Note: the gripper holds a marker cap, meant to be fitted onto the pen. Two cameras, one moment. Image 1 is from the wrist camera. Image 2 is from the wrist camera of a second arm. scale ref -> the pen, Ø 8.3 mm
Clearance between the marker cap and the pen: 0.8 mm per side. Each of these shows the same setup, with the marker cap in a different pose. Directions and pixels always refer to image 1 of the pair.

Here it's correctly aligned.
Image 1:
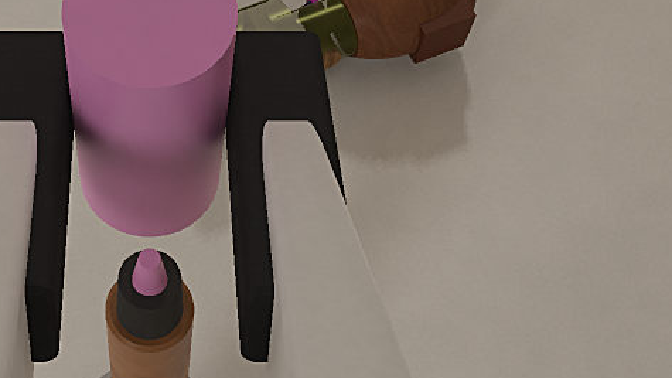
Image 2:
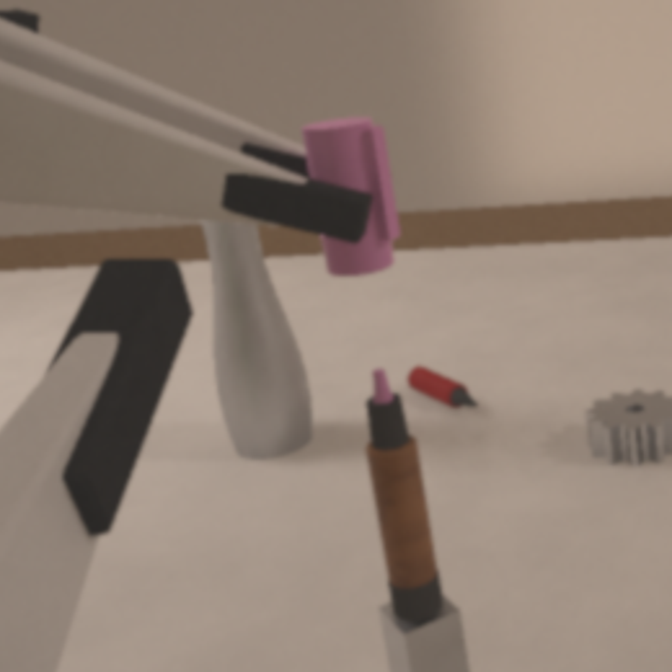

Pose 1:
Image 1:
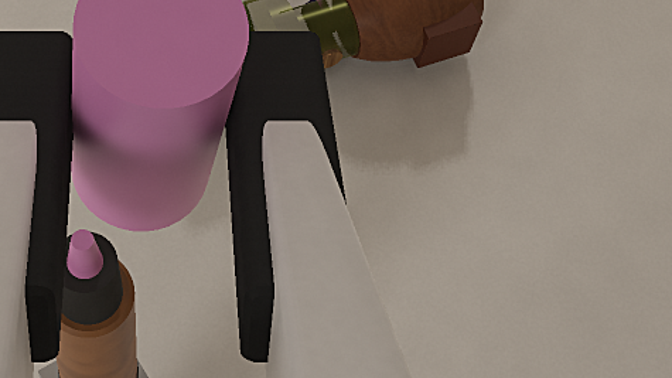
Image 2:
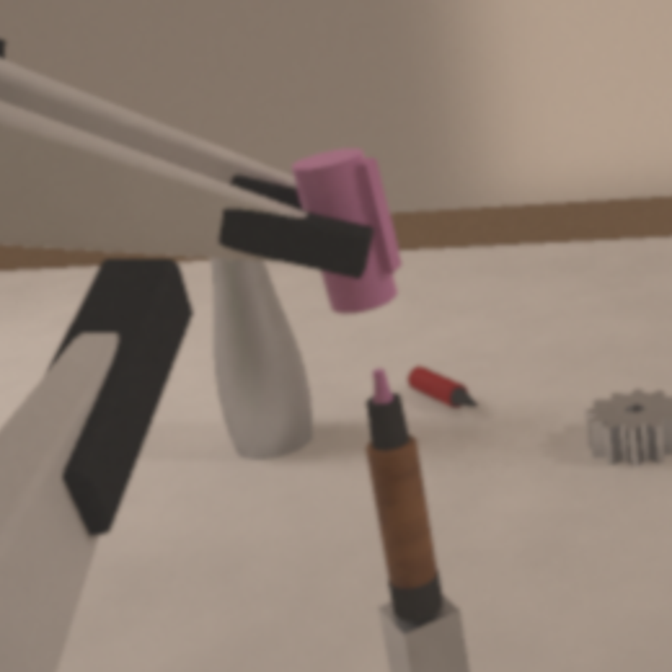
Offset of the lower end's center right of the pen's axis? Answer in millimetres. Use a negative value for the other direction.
6
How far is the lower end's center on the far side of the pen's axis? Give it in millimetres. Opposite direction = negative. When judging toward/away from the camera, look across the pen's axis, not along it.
0
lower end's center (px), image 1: (140, 166)
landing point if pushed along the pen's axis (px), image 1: (141, 234)
